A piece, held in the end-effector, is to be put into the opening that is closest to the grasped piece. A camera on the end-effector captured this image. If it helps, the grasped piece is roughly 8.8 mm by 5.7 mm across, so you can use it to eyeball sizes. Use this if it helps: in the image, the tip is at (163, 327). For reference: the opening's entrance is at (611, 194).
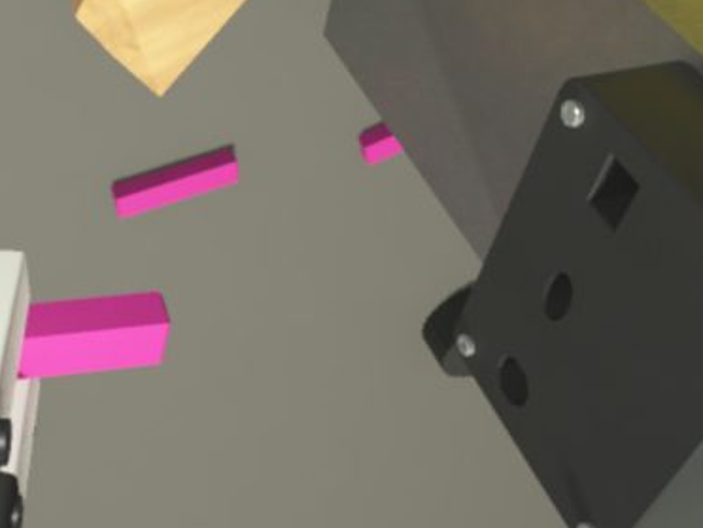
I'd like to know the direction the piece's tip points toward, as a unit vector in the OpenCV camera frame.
[0.97, -0.08, 0.22]
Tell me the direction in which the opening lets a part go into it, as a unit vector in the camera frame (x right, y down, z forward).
[0.96, -0.17, 0.23]
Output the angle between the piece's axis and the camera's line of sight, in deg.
75°
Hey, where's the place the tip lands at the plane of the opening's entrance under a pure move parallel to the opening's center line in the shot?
(630, 229)
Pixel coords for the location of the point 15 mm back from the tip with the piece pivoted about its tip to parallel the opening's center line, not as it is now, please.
(56, 349)
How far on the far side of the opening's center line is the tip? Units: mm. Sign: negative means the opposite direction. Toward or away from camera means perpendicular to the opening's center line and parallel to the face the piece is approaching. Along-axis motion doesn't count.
-2
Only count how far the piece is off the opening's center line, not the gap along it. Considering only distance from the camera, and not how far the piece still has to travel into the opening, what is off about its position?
It is too close to the camera
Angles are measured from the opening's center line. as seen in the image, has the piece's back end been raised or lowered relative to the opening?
it's been raised.
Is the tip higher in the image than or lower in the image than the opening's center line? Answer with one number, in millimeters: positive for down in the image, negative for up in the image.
6
